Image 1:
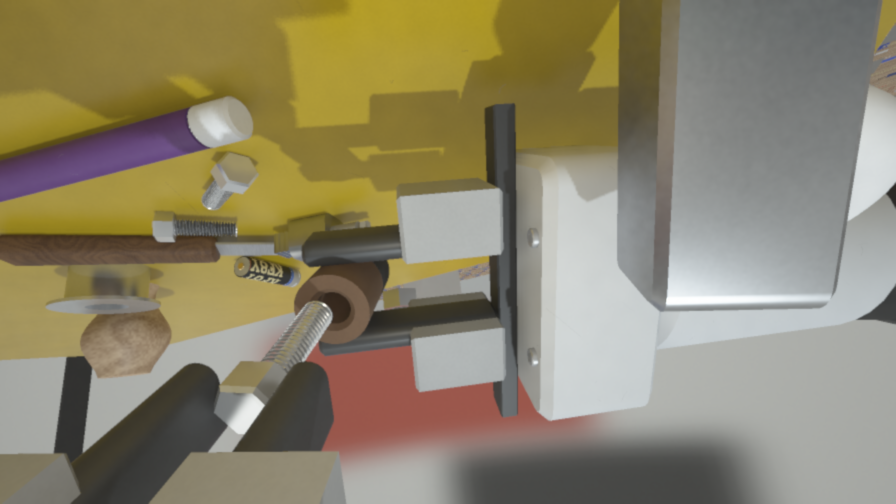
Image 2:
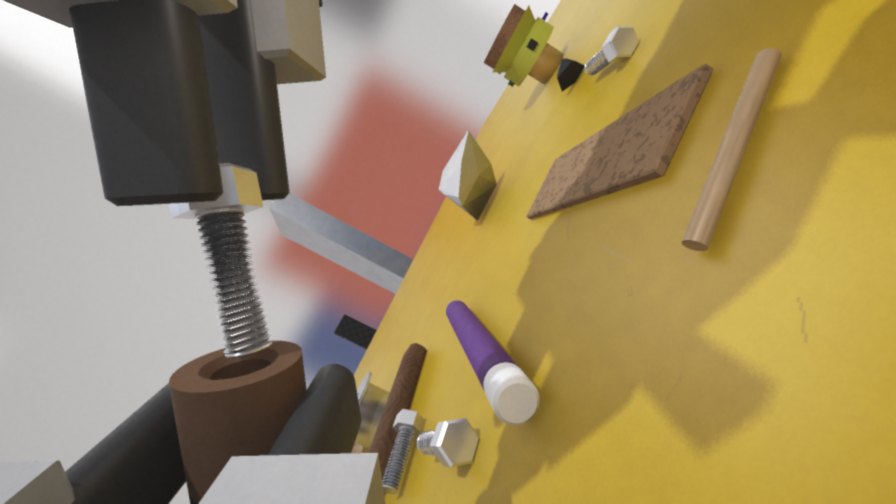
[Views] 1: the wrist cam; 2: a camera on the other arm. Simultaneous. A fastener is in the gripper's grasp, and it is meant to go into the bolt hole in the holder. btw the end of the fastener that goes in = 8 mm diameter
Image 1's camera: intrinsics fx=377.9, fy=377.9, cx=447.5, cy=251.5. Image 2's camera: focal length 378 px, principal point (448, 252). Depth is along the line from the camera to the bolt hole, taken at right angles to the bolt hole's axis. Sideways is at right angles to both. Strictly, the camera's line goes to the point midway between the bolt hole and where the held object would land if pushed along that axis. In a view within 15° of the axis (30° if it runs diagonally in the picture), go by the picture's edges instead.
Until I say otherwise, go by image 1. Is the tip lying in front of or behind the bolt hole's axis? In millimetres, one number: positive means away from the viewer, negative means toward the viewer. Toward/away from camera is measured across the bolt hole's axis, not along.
2

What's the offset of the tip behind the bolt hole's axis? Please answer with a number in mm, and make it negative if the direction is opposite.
2

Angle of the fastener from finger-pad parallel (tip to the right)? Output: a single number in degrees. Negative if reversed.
5

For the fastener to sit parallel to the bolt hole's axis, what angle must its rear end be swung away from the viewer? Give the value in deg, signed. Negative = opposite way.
-10

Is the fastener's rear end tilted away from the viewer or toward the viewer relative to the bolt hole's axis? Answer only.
away

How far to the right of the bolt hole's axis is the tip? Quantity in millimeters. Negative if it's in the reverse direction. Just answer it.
-2

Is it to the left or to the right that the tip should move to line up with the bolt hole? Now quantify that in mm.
2 mm right
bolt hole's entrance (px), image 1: (331, 310)
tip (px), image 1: (318, 312)
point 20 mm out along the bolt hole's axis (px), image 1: (302, 351)
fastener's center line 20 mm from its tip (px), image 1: (280, 365)
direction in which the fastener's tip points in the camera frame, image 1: [0.11, -0.43, 0.90]
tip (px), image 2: (249, 350)
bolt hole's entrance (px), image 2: (240, 362)
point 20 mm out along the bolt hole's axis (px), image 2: (223, 249)
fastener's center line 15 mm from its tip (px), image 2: (232, 270)
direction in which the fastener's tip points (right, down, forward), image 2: [0.19, 0.98, 0.04]
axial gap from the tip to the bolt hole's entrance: 1 mm
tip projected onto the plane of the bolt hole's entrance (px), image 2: (249, 354)
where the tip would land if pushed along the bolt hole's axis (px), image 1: (319, 311)
